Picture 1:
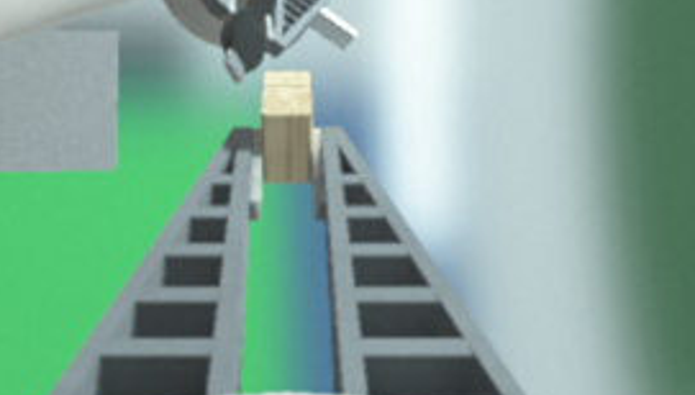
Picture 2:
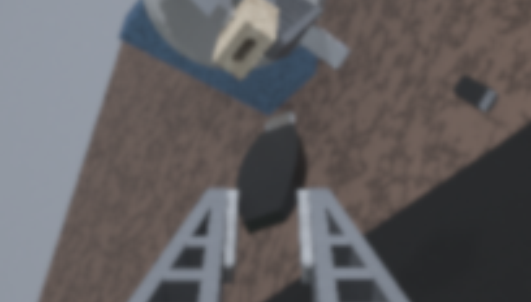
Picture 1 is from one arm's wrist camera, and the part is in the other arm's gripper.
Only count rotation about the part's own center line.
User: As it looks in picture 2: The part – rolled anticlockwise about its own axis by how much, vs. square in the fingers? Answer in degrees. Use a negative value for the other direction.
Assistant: 23
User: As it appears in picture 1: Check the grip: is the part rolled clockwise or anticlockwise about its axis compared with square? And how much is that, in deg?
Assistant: clockwise, 23°
